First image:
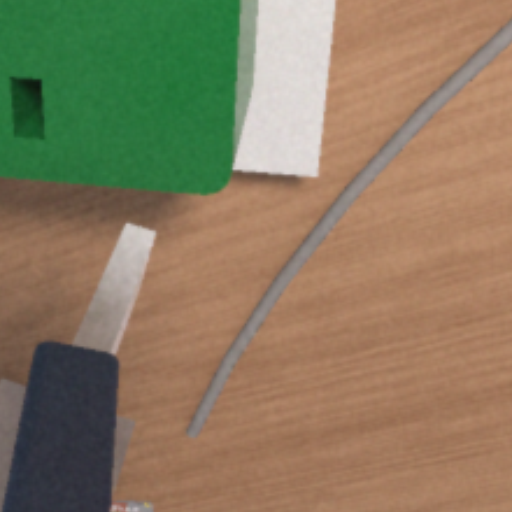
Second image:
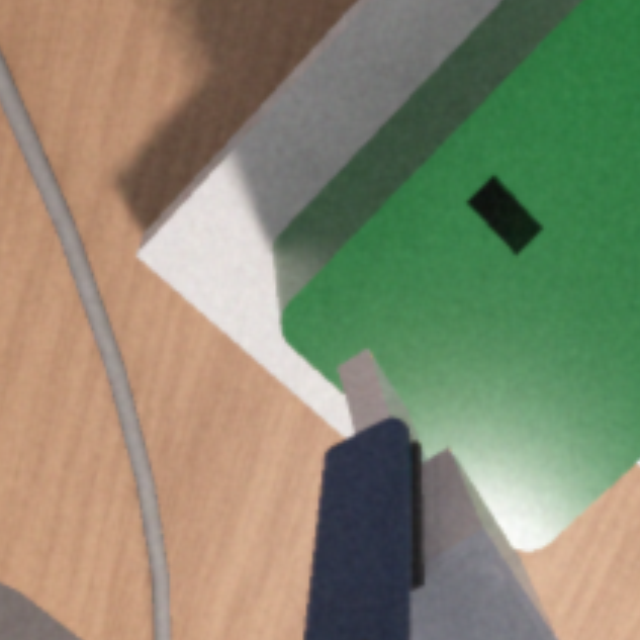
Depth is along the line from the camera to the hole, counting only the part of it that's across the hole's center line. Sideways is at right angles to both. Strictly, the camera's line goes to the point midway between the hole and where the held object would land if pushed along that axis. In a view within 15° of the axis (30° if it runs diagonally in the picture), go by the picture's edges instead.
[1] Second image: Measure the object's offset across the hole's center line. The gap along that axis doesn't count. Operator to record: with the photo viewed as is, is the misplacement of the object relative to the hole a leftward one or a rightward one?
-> Leftward
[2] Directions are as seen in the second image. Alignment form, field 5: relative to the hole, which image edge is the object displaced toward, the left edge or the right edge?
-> Left edge
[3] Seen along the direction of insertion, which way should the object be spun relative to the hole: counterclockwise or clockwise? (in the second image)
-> It should be spun counterclockwise.
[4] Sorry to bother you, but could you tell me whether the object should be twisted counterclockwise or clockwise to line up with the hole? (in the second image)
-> Counterclockwise
